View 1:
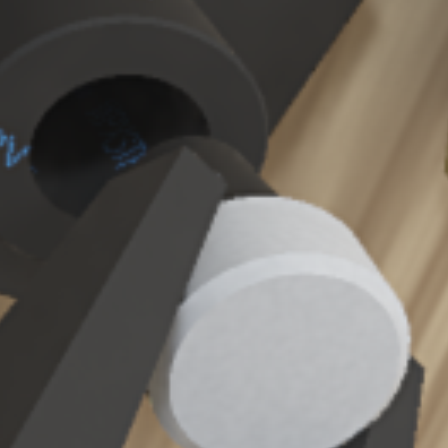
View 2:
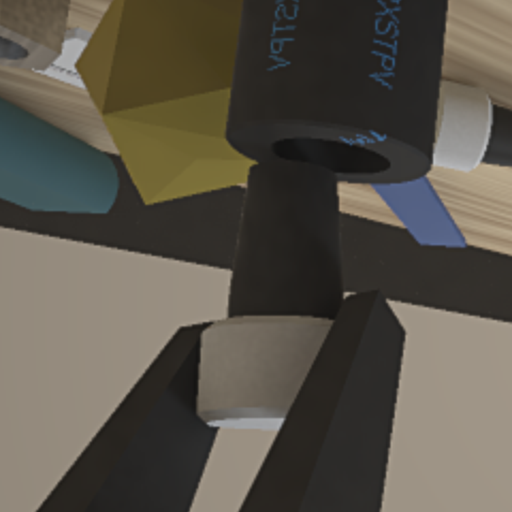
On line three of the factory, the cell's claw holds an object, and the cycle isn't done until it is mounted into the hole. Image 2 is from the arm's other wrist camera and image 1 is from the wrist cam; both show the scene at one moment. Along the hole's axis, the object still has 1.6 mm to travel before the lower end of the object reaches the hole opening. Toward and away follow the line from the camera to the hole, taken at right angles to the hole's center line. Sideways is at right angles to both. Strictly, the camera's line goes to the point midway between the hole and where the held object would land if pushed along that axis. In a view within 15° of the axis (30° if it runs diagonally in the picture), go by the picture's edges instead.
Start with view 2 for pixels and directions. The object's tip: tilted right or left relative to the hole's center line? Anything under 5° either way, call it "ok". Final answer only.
ok

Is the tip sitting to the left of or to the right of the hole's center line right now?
left

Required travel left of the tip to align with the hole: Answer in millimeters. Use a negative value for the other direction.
-3.7

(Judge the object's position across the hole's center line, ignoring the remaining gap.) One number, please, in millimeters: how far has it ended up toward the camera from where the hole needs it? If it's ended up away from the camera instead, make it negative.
-3.9 mm

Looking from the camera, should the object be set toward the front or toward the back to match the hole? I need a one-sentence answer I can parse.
It should be set toward the front.

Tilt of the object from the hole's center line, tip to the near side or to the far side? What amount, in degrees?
far side, 3°

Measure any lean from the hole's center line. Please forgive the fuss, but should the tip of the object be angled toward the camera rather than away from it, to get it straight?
Yes
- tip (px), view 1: [189, 190]
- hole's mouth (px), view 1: [123, 150]
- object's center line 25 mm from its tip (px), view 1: [275, 347]
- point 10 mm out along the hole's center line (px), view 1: [161, 212]
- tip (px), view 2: [293, 174]
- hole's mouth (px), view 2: [331, 157]
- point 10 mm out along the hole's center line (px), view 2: [321, 244]
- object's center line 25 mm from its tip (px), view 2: [283, 393]
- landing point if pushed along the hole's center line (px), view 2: [295, 160]
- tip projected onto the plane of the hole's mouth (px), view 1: [183, 181]

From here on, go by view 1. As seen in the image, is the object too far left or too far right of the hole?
Too far right

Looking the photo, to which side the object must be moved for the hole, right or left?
Left
